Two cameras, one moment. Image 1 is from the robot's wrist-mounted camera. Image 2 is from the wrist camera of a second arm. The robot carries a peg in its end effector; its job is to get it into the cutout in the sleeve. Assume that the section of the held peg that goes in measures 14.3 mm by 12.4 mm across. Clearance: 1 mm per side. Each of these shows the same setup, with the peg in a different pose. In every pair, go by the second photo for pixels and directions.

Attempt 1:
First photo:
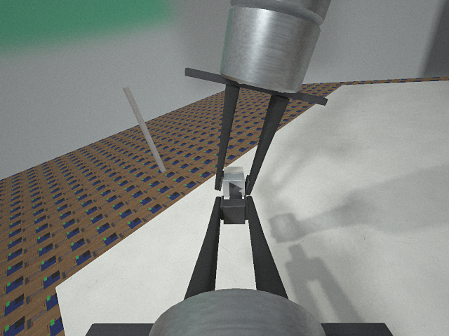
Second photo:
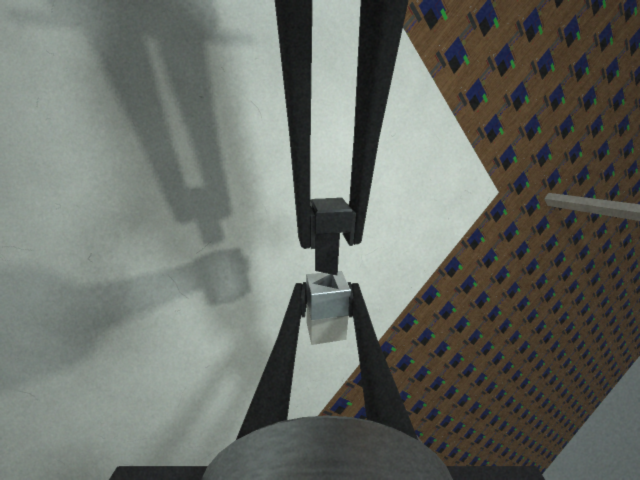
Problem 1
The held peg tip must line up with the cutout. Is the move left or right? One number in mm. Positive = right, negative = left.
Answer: 0

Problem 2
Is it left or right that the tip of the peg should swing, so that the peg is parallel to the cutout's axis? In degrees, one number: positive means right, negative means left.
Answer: 0

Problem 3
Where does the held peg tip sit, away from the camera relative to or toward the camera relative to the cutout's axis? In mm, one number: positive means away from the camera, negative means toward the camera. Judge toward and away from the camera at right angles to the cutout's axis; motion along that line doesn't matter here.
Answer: 0

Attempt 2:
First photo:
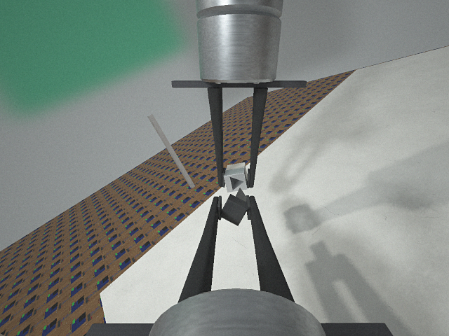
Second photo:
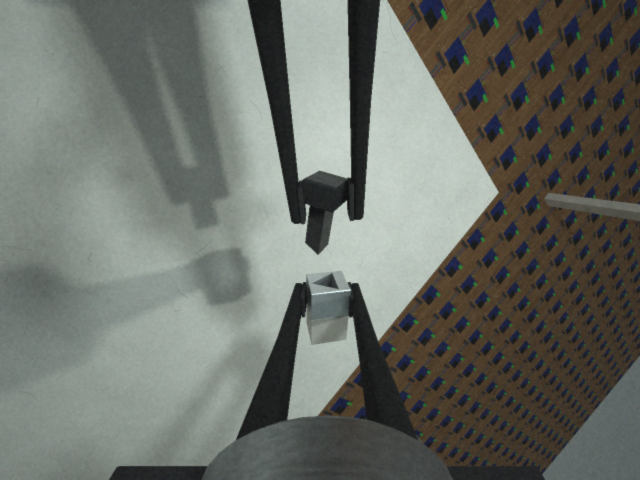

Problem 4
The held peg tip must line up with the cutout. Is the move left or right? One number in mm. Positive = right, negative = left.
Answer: +7

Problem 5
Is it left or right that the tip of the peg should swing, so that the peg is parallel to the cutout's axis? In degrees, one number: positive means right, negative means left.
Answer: +7

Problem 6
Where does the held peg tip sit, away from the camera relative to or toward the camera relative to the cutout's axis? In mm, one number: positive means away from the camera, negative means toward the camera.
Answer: +4

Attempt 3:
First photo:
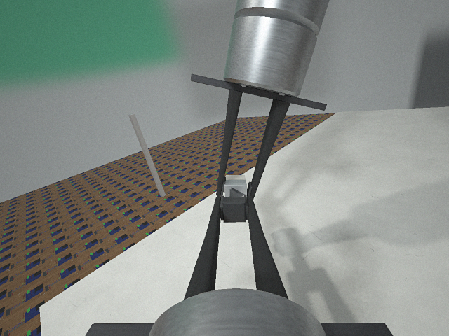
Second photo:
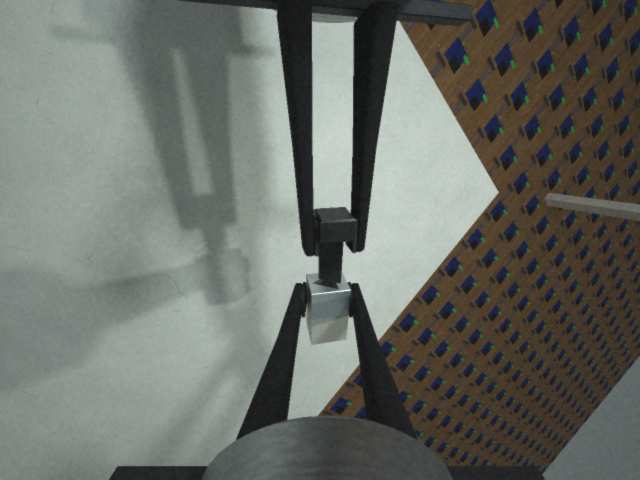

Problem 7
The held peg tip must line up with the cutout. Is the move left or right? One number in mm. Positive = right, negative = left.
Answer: -2

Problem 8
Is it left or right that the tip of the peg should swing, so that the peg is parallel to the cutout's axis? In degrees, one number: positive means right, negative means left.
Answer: 0

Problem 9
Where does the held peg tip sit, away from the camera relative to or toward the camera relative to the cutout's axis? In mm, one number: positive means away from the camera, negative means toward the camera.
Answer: 0

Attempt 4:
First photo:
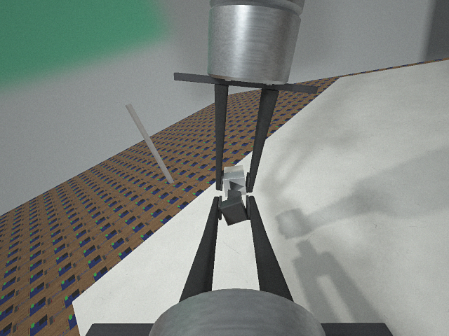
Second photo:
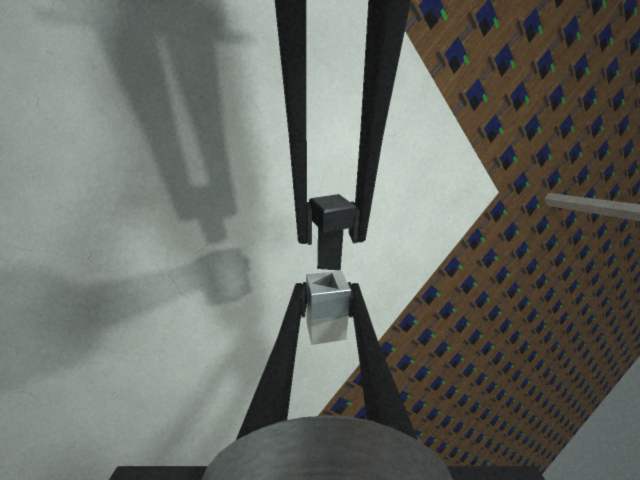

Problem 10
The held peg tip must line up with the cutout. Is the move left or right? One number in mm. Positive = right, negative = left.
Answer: -1

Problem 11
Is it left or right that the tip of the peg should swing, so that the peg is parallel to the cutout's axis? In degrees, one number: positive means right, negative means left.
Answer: 0

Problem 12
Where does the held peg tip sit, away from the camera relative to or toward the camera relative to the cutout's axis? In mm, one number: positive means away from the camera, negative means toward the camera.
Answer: +3
